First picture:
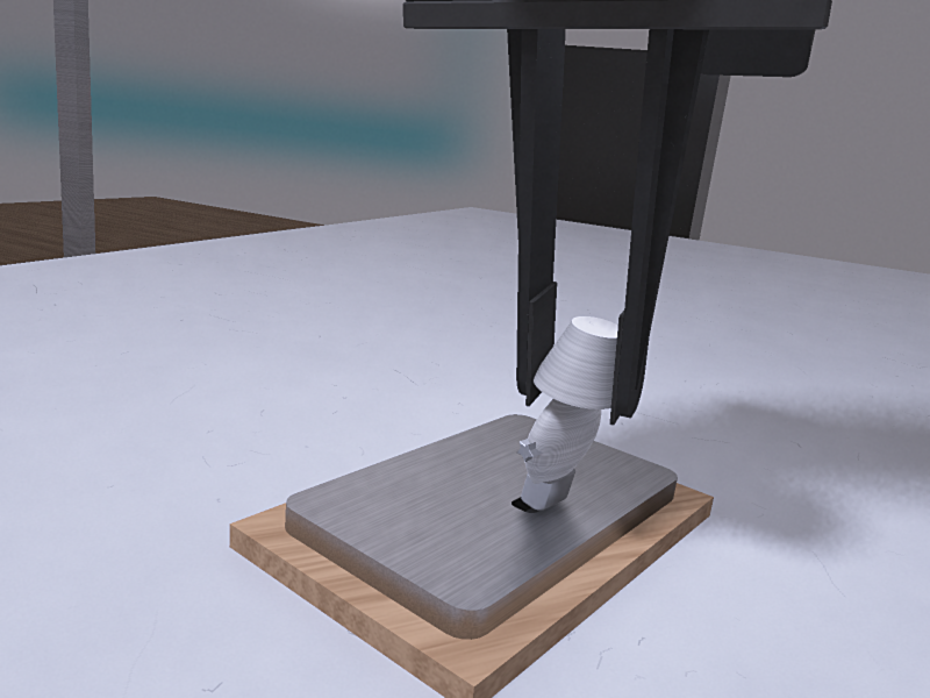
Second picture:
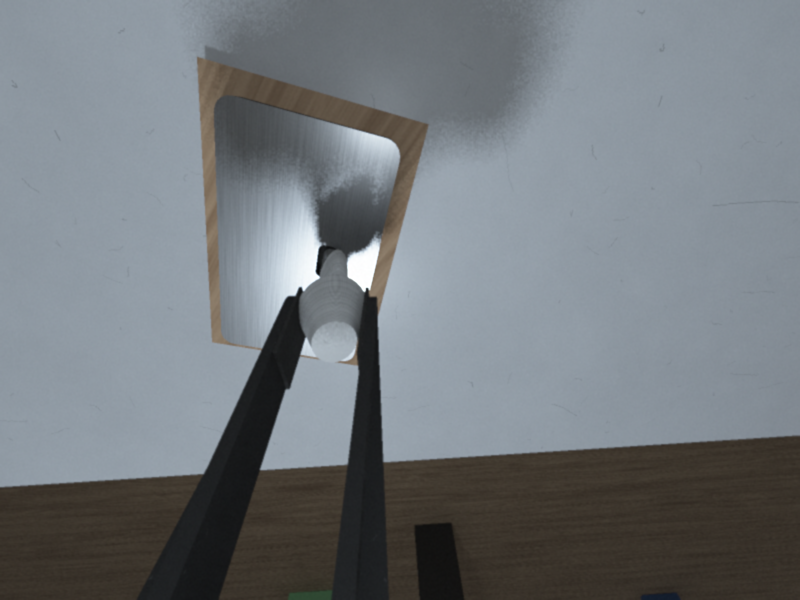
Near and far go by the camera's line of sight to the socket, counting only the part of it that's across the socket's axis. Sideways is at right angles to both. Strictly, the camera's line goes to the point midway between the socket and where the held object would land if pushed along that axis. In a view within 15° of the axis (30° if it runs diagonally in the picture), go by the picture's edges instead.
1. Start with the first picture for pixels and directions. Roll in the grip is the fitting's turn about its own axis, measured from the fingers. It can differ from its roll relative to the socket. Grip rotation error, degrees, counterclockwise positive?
-16°

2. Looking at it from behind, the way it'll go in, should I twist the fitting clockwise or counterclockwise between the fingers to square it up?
counterclockwise

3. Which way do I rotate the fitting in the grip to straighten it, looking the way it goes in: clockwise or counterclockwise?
counterclockwise

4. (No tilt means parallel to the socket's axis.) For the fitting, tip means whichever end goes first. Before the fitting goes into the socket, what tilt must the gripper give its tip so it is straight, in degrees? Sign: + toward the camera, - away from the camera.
+5°

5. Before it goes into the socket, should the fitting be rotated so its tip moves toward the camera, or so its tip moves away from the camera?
It should be rotated so its tip moves toward the camera.

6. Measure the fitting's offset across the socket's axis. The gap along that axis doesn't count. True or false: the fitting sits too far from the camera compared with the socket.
False

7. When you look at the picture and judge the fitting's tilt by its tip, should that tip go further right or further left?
The tip should go further right.

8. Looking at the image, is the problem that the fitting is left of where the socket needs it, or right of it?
It's right of it.
